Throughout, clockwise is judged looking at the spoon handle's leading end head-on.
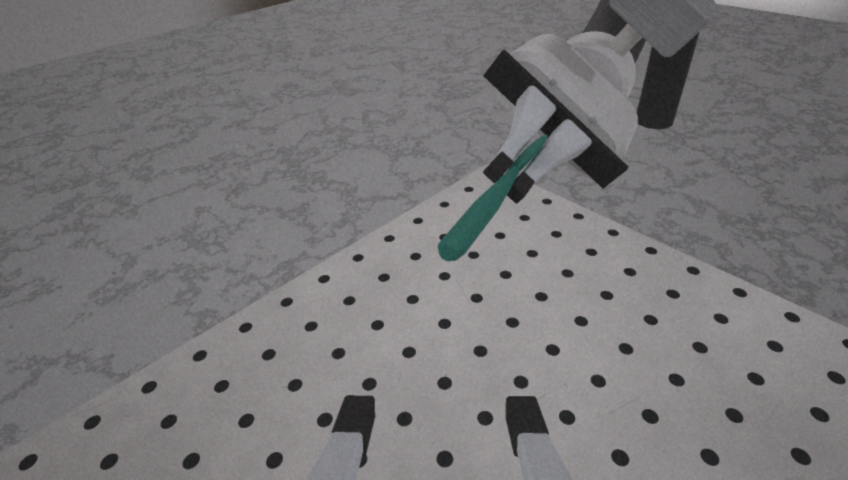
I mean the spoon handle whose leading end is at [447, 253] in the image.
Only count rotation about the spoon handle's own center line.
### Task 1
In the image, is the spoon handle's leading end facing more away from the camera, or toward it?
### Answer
Toward
